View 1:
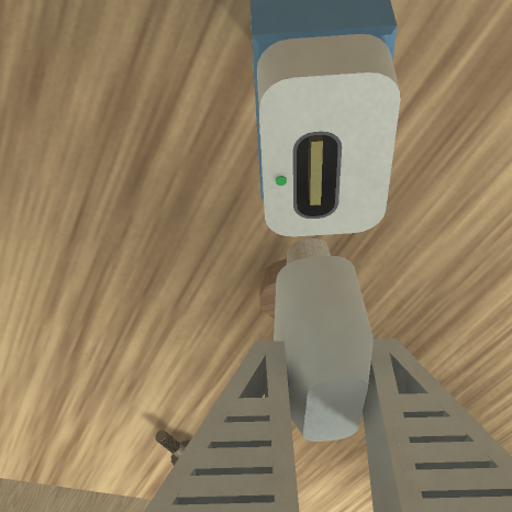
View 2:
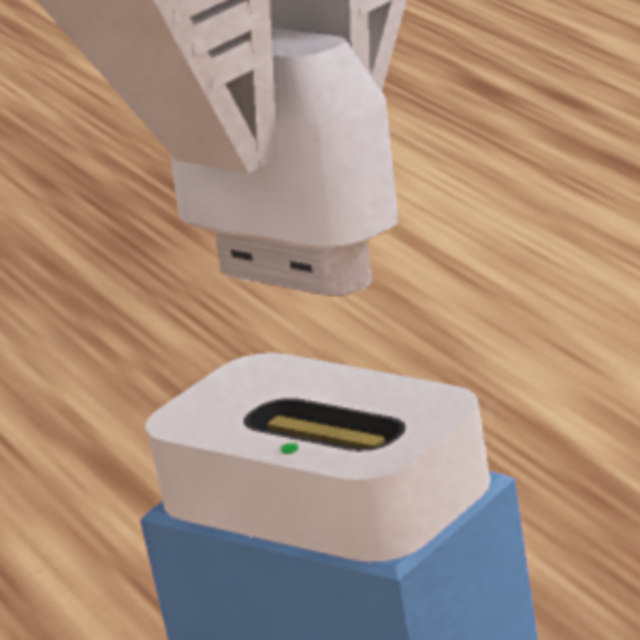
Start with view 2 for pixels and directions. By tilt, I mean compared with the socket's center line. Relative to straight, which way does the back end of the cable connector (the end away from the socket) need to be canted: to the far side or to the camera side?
Camera side
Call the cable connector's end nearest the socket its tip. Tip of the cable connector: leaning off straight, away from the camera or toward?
Toward
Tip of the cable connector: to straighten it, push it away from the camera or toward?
Away
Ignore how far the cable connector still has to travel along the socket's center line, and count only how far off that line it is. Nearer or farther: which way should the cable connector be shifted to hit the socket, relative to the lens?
Farther
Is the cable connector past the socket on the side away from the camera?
No
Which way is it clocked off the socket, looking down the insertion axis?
Clockwise
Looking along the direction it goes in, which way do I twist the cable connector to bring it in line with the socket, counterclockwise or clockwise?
Twist it 3.0° counterclockwise.
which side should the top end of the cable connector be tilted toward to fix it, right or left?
left
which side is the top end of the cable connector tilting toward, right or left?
right
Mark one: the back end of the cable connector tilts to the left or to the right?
right
